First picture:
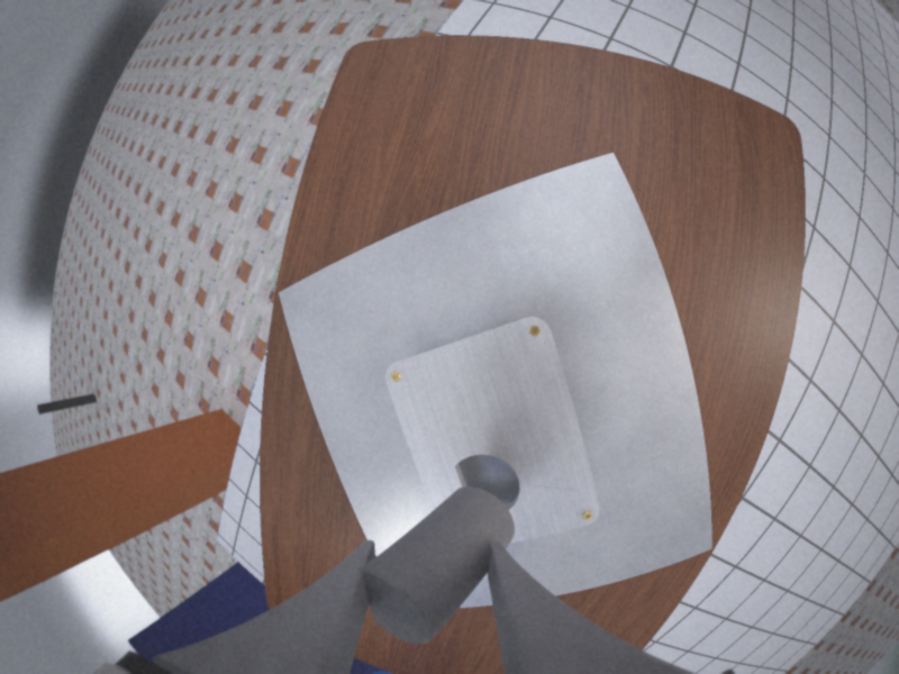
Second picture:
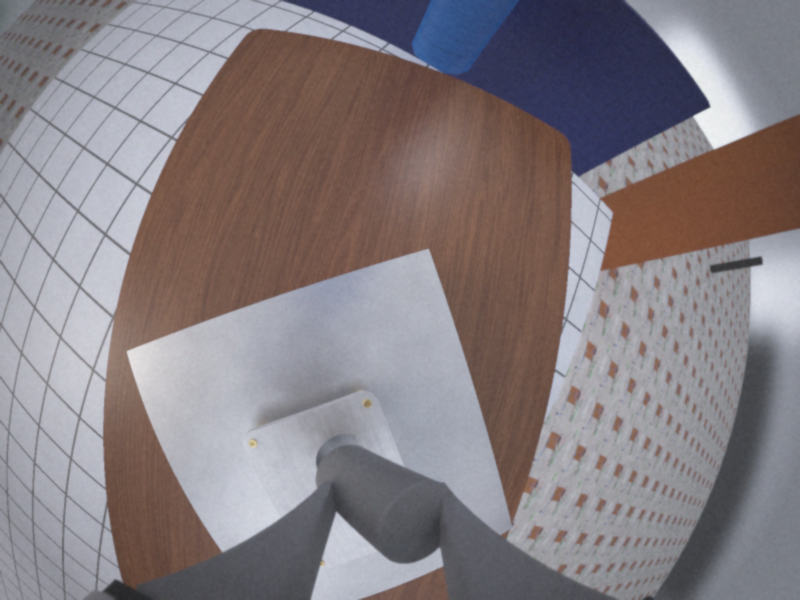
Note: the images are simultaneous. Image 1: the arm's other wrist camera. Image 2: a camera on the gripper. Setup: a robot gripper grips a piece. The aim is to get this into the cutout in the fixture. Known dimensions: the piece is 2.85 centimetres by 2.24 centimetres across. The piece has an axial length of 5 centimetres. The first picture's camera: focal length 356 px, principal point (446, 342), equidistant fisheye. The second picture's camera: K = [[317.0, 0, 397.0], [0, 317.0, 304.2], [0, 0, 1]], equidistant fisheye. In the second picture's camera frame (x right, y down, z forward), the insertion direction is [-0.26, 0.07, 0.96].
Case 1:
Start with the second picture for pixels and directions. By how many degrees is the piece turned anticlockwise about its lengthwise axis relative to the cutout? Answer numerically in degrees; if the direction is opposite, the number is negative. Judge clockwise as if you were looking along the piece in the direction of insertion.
-19

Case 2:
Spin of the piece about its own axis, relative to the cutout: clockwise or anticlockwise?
Clockwise

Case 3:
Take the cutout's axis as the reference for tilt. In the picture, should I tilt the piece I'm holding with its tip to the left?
No

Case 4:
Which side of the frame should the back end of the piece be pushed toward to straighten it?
Left

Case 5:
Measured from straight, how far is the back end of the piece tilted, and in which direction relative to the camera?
2°, toward the camera

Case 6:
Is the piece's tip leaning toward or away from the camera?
It's leaning away from the camera.

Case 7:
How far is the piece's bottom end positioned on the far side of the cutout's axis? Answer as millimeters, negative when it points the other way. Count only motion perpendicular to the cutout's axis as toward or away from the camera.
-3.0

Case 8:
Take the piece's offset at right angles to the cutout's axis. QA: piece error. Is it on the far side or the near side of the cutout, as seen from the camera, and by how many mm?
Near side, 3.0 mm
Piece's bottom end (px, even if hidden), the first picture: (479, 519)
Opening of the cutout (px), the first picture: (483, 487)
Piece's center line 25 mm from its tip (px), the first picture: (440, 559)
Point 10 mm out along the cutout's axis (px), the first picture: (479, 498)
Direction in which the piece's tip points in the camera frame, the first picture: [0.55, -0.16, 0.82]
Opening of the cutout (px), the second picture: (346, 462)
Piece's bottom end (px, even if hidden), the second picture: (347, 476)
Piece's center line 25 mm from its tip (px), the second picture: (377, 497)
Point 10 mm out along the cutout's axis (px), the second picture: (349, 471)
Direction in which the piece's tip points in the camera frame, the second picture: [-0.55, 0.16, 0.82]
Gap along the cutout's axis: 20.4 mm
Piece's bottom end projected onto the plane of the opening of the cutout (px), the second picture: (342, 457)
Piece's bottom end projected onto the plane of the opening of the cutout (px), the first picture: (488, 493)

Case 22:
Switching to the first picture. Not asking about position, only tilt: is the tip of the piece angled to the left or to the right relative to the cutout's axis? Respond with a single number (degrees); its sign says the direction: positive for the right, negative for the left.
16

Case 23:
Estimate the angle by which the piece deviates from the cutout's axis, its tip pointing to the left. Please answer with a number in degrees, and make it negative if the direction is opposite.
-16

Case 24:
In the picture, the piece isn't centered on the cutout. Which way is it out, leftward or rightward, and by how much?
Rightward, 2.5 mm
